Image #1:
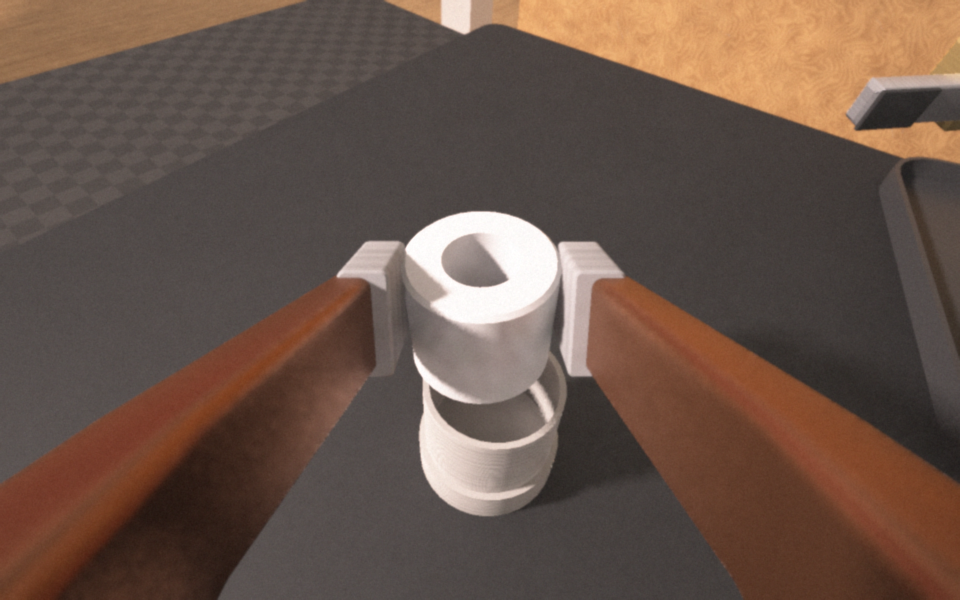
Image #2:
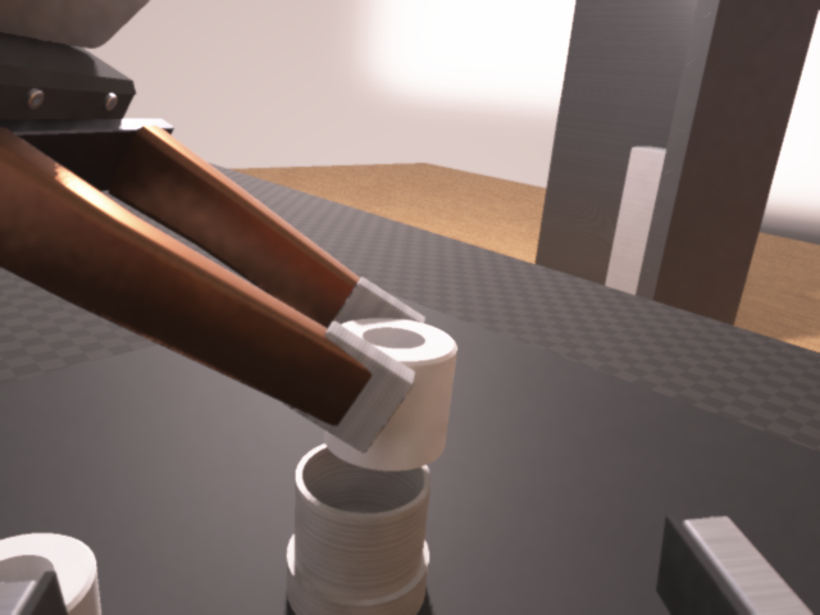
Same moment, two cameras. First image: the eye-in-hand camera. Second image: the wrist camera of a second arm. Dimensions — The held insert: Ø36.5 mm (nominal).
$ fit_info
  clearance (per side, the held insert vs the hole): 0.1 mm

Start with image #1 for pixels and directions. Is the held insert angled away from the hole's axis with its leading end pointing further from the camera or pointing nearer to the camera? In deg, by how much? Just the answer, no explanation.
0 deg
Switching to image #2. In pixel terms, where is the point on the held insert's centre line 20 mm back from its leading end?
x=390, y=375
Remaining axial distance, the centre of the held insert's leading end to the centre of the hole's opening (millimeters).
10.4 mm
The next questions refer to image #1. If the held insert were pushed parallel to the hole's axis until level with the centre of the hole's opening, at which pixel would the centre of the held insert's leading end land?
x=479, y=367
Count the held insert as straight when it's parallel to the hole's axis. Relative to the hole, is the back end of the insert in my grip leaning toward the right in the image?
No
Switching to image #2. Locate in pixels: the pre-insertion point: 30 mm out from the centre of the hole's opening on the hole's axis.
x=370, y=383
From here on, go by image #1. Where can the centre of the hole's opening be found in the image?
x=494, y=382
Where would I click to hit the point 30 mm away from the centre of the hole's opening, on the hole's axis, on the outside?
x=503, y=312
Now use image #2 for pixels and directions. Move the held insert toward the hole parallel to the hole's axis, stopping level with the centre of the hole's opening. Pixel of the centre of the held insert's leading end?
x=382, y=467
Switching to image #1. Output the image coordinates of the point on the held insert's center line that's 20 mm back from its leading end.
x=481, y=294
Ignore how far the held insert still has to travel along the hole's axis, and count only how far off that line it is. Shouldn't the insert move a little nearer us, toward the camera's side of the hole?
Yes
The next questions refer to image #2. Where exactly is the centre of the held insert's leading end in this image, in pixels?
x=384, y=437
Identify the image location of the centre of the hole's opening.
x=364, y=473
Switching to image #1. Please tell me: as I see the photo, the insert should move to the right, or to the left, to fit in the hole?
To the right
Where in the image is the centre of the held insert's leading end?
x=481, y=345
